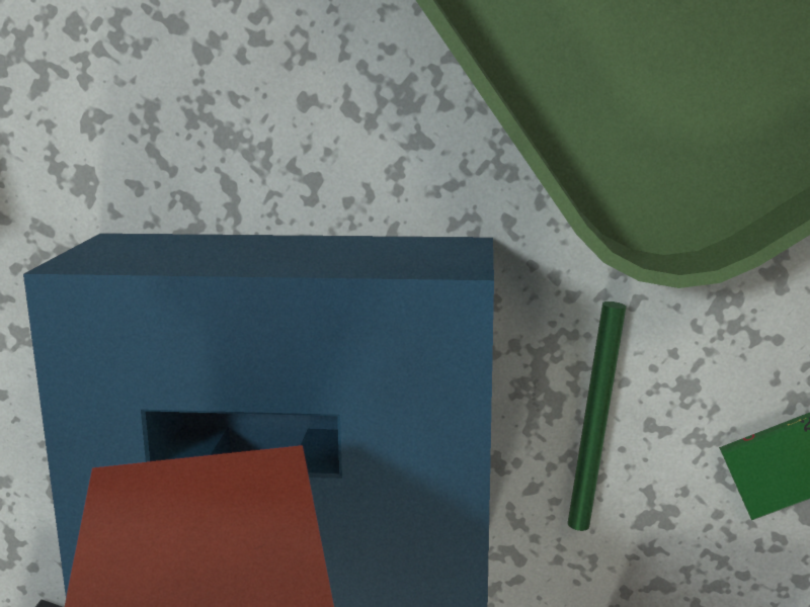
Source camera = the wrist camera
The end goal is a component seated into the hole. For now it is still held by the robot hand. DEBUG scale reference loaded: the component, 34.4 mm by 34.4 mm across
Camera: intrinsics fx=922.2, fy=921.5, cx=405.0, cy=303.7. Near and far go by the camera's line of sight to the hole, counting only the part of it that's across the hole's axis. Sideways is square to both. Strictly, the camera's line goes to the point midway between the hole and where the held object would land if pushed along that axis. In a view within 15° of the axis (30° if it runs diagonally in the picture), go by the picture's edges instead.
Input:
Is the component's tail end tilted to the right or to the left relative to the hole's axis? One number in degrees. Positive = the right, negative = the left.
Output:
17

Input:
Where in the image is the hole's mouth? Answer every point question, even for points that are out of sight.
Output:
(245, 503)

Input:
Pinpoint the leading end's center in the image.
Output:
(208, 541)

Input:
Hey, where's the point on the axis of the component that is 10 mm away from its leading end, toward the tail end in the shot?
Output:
(208, 578)

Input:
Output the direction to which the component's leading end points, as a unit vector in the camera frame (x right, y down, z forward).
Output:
[-0.20, -0.37, 0.91]

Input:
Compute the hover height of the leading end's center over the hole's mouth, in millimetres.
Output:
15.7

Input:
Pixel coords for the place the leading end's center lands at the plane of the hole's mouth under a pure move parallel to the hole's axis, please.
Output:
(231, 497)

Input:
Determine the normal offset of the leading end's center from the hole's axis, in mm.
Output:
2.7
